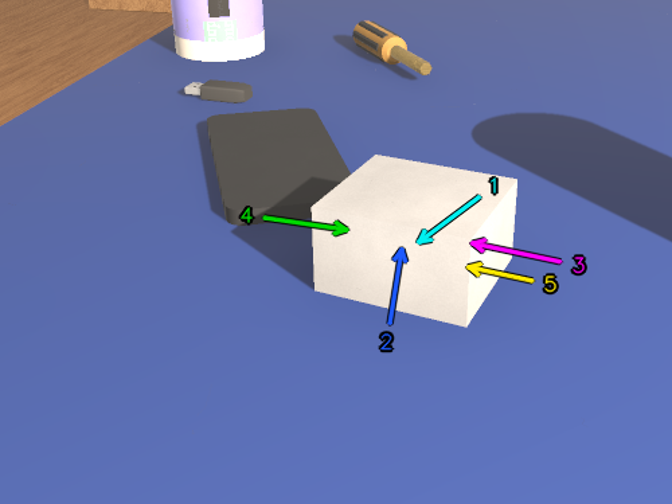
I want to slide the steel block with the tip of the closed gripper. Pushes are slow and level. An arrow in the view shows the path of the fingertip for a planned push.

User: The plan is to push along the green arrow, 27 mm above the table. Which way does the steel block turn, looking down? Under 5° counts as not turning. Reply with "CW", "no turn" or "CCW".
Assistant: CCW
